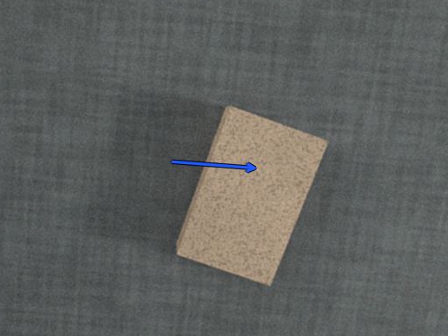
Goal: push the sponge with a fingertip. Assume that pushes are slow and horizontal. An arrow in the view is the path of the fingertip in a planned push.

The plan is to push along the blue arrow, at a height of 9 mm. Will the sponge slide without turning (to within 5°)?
No
